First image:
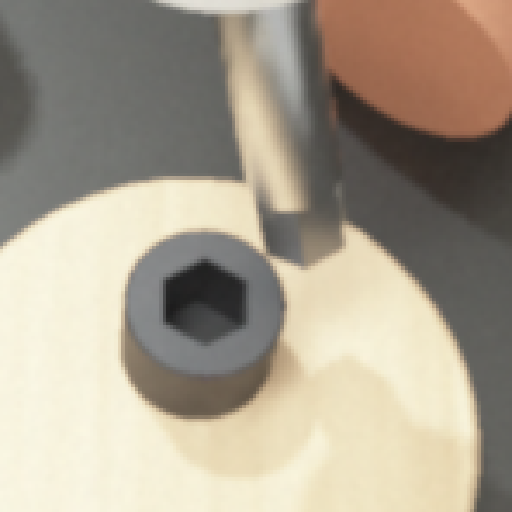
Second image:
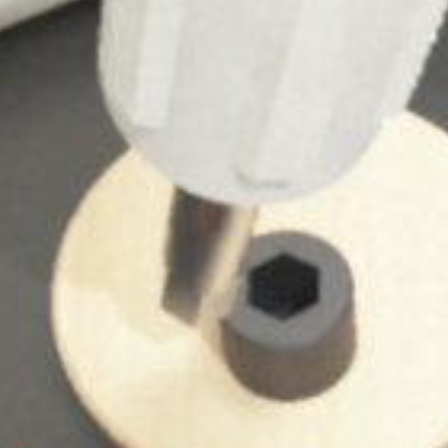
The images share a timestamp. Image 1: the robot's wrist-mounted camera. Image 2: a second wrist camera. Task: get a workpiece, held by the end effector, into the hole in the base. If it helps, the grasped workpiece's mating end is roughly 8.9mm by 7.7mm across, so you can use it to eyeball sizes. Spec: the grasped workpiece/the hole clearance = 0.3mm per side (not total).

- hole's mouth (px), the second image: x=283, y=286
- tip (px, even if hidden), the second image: x=195, y=294
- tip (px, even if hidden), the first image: x=305, y=235
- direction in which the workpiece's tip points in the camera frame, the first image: [0.16, 0.49, 0.86]
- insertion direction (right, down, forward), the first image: [-0.05, 0.33, 0.94]
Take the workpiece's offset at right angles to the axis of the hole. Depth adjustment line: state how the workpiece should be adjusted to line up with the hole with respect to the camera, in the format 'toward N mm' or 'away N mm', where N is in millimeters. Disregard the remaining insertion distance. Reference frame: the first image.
toward 6.6 mm
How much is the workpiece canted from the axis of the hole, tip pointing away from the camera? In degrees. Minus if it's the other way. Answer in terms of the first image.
-7
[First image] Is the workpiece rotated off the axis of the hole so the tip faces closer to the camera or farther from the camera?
closer
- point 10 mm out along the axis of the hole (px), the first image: x=213, y=258
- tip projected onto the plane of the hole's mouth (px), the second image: x=201, y=324
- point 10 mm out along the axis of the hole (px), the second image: x=276, y=232
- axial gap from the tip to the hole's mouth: 0.0058 m
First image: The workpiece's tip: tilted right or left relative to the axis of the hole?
right
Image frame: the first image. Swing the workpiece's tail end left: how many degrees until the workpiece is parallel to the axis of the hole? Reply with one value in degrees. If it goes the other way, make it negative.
-14
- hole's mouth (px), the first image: x=205, y=301
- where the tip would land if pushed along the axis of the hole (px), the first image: x=298, y=261
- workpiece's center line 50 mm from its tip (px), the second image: x=252, y=44
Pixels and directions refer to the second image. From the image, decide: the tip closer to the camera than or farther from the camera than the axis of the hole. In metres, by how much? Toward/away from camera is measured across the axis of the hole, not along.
closer, 0.0031 m
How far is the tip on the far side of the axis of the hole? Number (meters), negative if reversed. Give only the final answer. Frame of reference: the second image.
-0.0031
